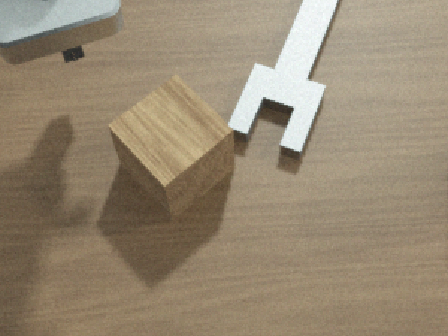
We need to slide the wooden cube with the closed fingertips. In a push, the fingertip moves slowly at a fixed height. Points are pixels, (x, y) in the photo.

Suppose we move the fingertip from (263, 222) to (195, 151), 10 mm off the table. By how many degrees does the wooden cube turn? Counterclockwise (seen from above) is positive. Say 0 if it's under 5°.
28
